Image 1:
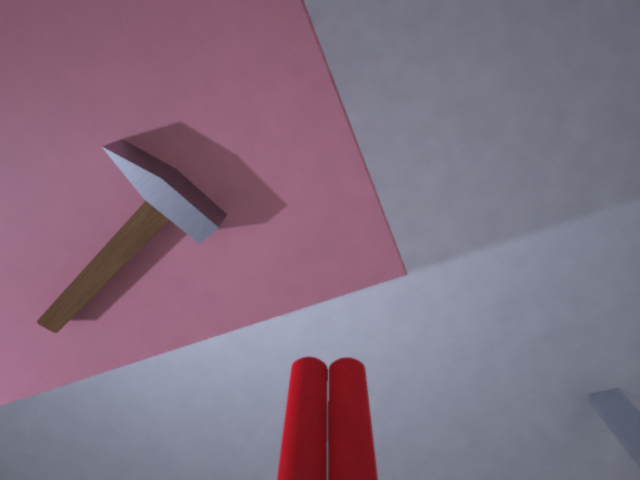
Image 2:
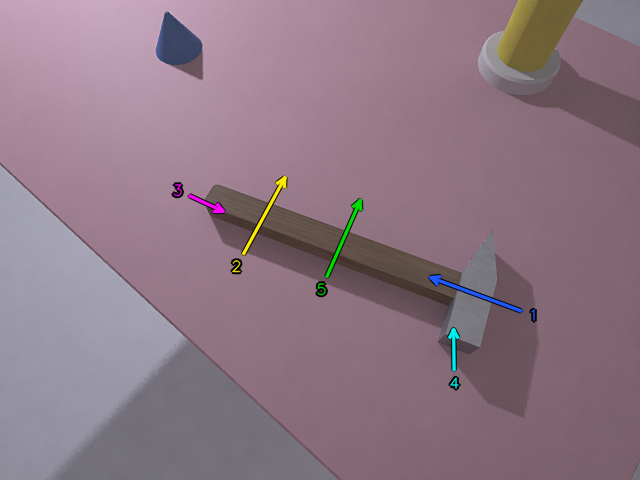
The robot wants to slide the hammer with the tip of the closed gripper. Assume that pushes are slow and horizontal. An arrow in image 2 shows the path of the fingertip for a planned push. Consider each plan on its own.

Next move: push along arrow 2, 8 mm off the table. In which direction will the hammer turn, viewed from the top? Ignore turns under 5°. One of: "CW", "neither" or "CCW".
CW

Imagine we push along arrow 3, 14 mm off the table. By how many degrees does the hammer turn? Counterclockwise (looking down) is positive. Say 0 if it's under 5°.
0

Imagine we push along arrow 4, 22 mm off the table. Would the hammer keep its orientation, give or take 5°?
Yes.
